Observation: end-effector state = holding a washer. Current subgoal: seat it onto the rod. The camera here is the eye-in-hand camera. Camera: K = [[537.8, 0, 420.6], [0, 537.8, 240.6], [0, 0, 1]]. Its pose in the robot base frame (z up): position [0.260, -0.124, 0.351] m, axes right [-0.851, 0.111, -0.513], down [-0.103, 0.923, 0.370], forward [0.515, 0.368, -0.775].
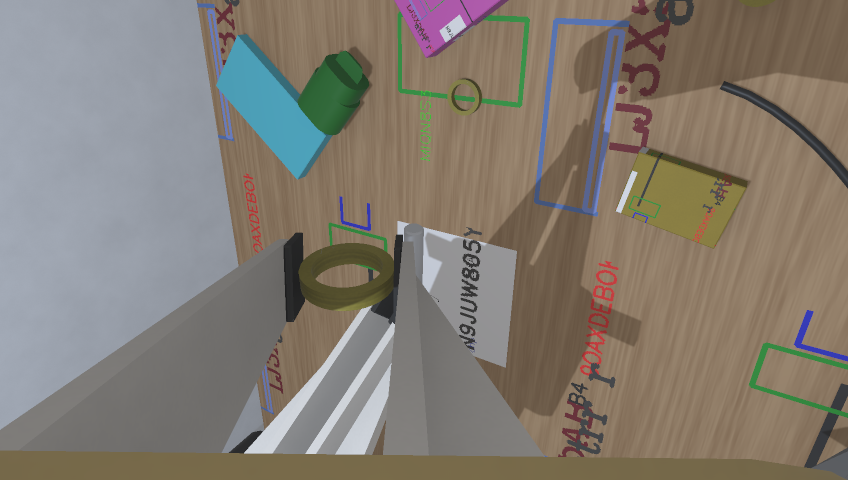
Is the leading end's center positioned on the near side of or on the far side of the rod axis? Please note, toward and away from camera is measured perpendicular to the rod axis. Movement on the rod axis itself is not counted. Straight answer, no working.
near side
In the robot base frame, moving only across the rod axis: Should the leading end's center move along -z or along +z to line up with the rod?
-z
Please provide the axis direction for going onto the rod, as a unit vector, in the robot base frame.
[0.24, 0.96, -0.15]
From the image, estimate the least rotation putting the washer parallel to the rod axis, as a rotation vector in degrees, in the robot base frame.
[-4, 0, -4]
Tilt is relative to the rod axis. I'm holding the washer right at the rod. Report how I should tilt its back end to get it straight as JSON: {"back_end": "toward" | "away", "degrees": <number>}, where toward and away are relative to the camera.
{"back_end": "toward", "degrees": 6.0}
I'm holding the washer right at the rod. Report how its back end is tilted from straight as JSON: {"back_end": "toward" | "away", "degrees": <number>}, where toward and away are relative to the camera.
{"back_end": "away", "degrees": 6.0}
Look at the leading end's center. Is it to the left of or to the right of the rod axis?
left
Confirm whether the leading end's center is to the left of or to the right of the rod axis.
left
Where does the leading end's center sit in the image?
(348, 283)
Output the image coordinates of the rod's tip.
(413, 228)
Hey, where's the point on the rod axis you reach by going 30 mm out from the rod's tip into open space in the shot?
(415, 136)
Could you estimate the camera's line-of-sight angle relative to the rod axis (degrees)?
55.3 degrees
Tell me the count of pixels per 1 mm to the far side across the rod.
1.9
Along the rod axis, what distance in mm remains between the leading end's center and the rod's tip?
3 mm
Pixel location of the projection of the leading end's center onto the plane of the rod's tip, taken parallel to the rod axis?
(349, 292)
